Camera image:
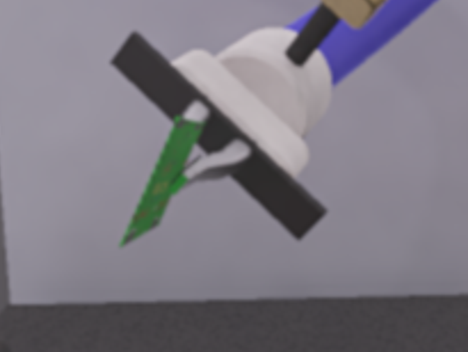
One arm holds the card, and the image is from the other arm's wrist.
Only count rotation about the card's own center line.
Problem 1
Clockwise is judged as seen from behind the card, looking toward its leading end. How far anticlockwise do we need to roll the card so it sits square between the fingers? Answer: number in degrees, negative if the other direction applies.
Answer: 19

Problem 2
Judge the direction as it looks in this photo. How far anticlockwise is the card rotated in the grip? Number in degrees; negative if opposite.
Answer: 19
